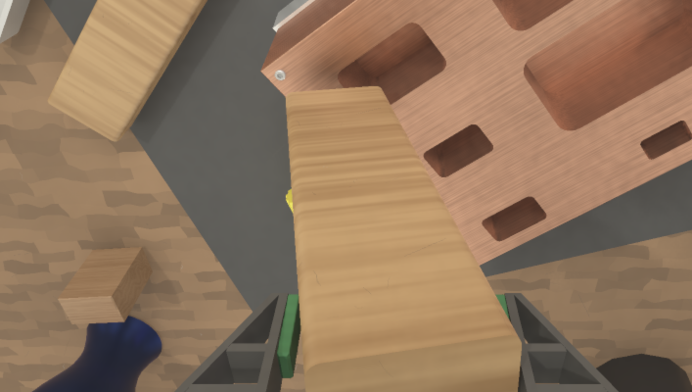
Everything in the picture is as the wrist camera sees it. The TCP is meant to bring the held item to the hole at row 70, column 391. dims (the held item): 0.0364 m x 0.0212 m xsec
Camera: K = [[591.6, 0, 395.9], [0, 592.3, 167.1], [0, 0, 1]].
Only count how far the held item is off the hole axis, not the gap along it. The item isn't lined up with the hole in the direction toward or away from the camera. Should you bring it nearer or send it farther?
Nearer
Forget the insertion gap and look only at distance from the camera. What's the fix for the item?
Move it toward the camera.
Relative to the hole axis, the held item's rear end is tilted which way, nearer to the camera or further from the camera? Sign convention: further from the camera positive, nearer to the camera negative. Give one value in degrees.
-11.8
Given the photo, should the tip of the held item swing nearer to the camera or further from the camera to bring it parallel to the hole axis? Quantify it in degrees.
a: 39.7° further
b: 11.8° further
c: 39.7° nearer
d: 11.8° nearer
d
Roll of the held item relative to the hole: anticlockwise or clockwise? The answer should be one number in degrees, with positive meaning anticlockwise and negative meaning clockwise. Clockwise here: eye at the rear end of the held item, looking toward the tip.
-36.6
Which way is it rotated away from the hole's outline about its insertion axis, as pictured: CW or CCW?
CW
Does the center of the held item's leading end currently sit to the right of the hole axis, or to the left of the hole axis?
Left
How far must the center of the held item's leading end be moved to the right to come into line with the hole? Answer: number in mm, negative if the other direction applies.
19
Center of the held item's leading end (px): (336, 115)
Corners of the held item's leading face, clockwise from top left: (284, 92), (382, 85), (384, 137), (290, 145)
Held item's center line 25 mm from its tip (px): (343, 140)
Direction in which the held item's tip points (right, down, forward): [-0.19, -0.42, 0.89]
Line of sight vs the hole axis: 26.6°
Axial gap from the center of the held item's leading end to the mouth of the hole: 14 mm
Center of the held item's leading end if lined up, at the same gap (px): (391, 87)
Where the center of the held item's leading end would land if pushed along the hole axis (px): (338, 98)
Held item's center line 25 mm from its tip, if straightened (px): (330, 153)
